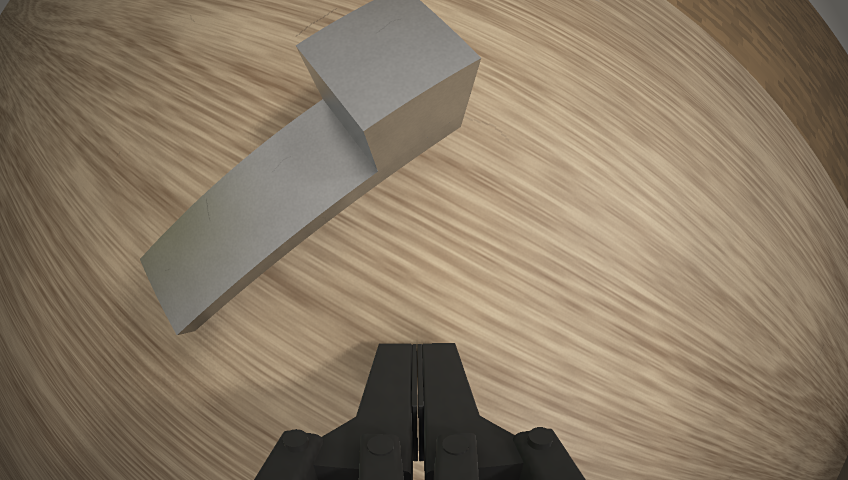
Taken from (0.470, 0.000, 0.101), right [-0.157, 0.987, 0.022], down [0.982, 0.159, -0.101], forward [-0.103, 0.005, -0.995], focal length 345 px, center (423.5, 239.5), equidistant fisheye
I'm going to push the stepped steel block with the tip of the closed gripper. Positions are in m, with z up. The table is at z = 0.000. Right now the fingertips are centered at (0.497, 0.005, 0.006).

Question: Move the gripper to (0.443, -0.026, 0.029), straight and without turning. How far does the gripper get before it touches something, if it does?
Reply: About 0.054 m

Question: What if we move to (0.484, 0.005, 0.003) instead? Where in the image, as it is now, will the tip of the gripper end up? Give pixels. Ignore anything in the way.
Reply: (424, 323)

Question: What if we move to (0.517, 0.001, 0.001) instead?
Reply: (393, 424)
